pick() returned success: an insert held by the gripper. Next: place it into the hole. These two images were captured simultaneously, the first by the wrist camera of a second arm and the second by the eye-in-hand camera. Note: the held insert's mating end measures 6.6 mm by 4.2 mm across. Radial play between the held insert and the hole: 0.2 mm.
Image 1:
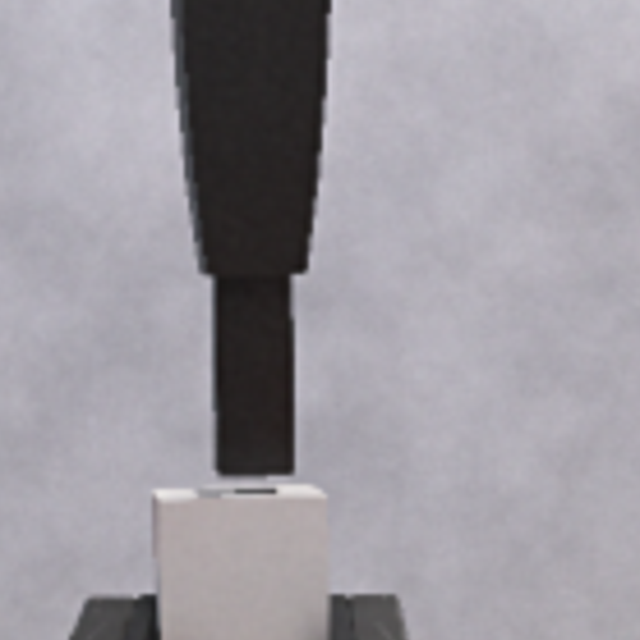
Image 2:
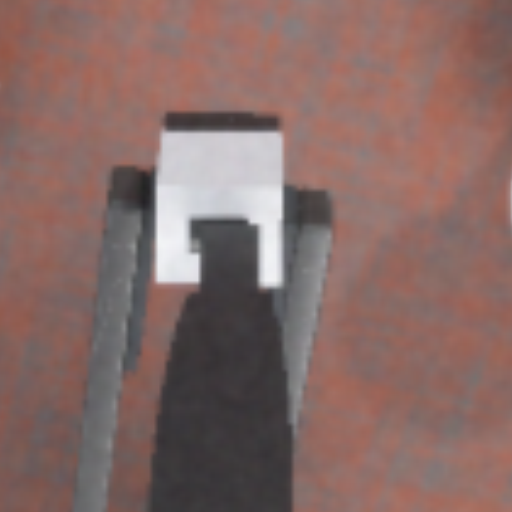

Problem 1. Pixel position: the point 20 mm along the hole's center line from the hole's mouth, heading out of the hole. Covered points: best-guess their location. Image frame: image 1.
(231, 263)
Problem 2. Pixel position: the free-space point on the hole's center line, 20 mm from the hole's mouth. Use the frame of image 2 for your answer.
(214, 308)
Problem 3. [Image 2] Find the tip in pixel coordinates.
(231, 239)
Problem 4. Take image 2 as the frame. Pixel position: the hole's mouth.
(218, 235)
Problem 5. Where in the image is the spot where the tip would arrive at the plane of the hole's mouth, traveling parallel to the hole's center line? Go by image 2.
(231, 234)
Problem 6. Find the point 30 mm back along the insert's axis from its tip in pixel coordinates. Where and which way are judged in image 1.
(250, 127)
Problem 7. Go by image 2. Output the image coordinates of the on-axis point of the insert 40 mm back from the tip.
(225, 436)
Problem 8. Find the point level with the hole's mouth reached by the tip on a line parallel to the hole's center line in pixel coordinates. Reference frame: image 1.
(254, 491)
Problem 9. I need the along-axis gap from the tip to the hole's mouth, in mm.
1.6 mm
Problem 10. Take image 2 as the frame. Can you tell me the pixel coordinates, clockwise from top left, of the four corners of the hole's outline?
(187, 217), (249, 217), (248, 254), (187, 253)
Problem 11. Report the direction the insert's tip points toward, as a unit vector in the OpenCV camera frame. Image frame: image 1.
[0.00, 0.99, 0.14]
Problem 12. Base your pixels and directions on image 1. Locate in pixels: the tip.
(253, 472)
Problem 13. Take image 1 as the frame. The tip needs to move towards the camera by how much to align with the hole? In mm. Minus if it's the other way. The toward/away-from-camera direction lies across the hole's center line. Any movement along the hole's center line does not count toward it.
+0.4
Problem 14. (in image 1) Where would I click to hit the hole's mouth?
(236, 492)
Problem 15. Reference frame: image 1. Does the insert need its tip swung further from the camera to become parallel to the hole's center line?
no
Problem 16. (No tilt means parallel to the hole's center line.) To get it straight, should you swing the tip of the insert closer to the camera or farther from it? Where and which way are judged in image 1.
closer
